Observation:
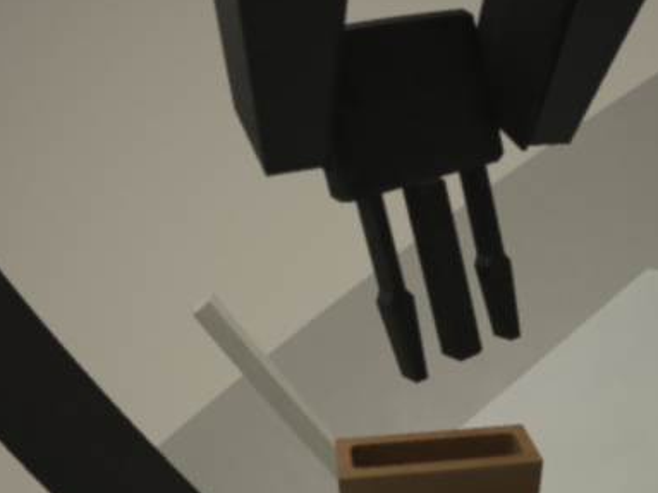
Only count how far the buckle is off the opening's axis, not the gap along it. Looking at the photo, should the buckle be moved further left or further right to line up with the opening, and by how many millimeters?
Further left, 3.0 mm
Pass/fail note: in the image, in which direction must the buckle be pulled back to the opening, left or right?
Left
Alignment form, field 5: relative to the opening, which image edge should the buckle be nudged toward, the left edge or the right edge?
Left edge
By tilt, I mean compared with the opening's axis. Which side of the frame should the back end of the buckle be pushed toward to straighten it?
Right
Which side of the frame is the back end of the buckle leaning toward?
Left
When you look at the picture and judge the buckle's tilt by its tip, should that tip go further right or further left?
The tip should go further left.
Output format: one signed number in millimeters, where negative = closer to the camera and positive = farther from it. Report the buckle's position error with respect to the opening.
17.7
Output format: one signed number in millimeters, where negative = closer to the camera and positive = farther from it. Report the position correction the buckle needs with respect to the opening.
-17.7
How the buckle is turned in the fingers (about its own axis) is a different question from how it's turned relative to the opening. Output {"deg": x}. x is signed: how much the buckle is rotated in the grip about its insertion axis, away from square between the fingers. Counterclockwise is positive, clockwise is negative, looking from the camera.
{"deg": 4}
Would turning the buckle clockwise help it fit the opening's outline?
Yes.
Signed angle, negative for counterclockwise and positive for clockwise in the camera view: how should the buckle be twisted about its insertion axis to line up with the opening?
21°
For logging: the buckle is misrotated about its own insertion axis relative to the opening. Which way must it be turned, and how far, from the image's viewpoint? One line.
clockwise 21 degrees
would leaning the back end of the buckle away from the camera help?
no
